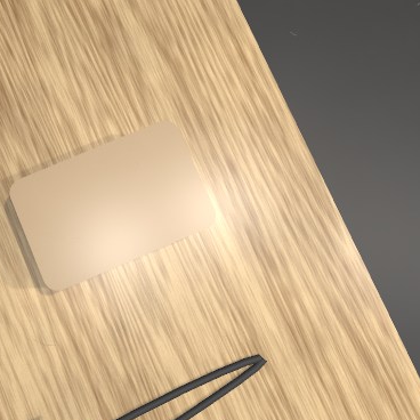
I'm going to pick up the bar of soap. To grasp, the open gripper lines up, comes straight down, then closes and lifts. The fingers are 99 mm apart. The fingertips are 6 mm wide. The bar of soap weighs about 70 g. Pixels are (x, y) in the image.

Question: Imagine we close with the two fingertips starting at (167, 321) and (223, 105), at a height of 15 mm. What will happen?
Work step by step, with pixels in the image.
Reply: Way in: clear.
The fingers overlap it by 8 mm from their tips.
They meet a corner or a slope.
That's too steep for friction to hold.
Answer: It slips out as the fingers close.
